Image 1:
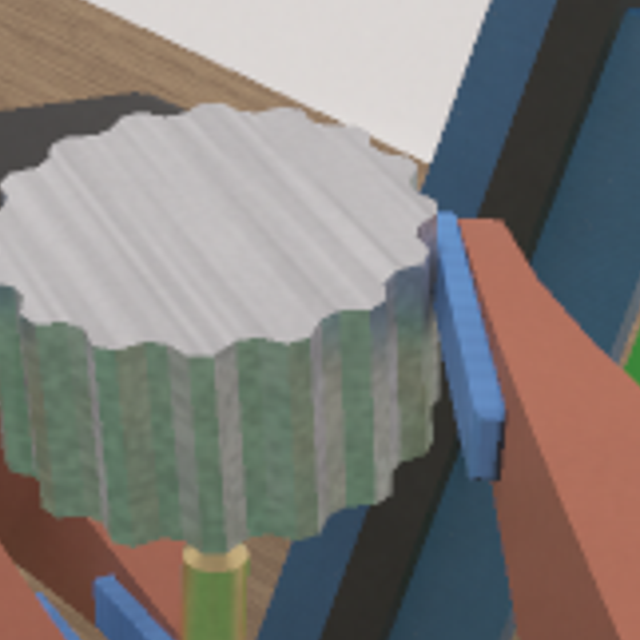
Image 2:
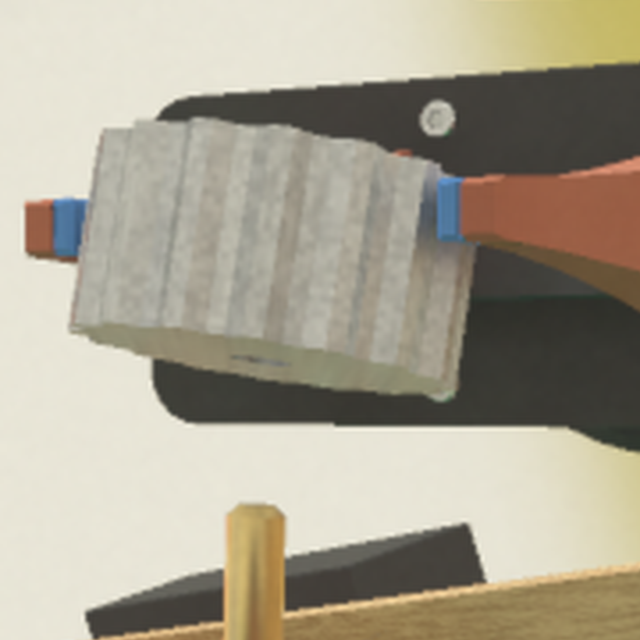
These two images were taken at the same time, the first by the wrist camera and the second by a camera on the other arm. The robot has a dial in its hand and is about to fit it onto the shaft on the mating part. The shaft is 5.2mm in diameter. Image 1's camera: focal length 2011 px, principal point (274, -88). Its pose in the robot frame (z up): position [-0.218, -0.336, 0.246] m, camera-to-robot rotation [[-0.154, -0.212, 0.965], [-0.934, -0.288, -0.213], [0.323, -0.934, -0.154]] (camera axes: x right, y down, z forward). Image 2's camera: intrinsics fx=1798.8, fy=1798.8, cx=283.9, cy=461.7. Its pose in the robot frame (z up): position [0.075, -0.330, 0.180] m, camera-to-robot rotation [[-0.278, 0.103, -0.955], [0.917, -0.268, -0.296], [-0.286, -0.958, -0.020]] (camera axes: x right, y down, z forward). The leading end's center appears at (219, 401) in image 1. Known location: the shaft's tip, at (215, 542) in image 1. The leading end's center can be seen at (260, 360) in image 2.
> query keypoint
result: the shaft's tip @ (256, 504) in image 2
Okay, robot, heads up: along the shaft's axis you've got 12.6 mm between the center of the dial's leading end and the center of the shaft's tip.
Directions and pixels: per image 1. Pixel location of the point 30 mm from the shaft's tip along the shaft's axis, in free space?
(225, 192)
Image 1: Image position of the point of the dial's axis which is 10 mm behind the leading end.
(212, 292)
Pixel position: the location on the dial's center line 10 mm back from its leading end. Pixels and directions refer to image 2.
(278, 248)
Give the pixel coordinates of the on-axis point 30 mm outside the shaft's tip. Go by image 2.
(264, 159)
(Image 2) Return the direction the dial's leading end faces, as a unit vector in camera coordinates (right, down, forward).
[-0.15, 0.99, -0.05]
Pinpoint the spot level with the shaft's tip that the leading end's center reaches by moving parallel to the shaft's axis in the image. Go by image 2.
(257, 504)
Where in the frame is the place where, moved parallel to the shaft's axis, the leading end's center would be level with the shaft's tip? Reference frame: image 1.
(215, 543)
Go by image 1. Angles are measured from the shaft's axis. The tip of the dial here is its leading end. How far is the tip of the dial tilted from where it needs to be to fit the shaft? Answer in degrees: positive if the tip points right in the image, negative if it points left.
+4°
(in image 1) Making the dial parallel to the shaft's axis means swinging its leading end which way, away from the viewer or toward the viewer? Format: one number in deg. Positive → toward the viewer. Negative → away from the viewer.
8
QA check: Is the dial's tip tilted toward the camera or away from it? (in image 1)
The tip is tilted 8° away from the camera.
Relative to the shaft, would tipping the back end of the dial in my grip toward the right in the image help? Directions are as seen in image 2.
No
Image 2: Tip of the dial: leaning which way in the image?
Left
